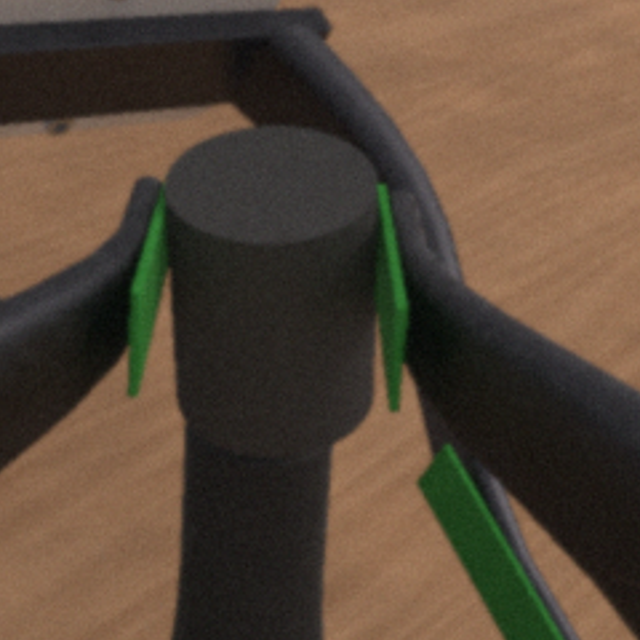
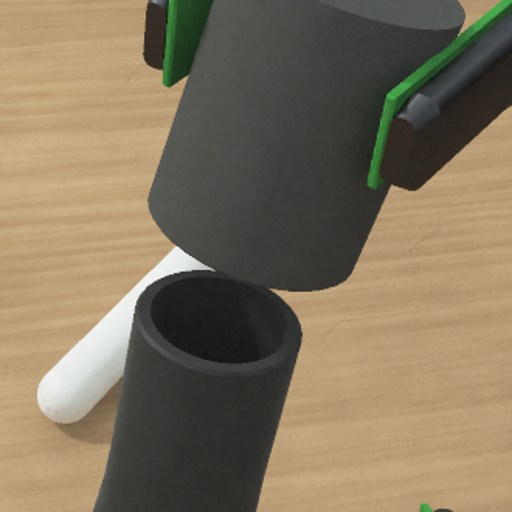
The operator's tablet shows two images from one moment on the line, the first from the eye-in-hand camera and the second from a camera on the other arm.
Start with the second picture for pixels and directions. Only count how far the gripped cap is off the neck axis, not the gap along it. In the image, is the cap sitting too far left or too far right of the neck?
Right
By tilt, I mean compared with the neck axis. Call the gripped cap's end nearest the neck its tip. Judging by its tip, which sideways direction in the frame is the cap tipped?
Left
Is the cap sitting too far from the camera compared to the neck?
Yes
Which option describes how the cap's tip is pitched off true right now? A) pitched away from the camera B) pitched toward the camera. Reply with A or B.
B
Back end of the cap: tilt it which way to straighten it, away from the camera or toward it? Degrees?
Toward the camera, 6.6°
